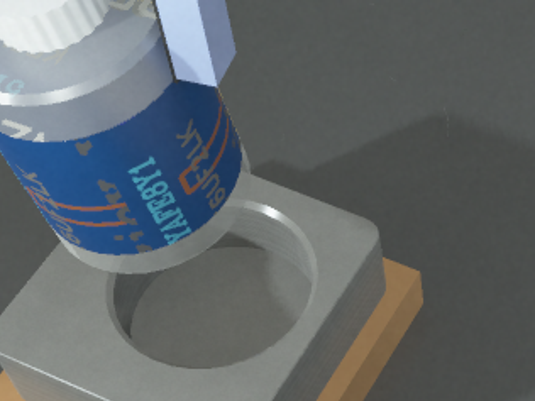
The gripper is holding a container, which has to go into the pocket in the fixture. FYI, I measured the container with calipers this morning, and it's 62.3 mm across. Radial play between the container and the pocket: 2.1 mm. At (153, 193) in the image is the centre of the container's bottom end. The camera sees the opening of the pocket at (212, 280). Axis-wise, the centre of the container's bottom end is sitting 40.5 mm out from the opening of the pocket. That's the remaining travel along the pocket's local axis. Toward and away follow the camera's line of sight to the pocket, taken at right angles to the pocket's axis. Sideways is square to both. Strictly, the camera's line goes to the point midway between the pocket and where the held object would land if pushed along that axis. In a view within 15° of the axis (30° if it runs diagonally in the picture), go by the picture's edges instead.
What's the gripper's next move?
Swing the container's tail end 6° to the right, pivoting on its lower end. Move the container 0.9 cm to the right and 0.7 cm nearer to the camera. Then push it straight in.
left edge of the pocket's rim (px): (114, 310)
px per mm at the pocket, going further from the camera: 2.4
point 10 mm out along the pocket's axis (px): (206, 262)
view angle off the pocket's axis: 38°
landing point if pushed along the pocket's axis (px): (181, 271)
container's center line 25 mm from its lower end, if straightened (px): (133, 138)
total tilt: 6°
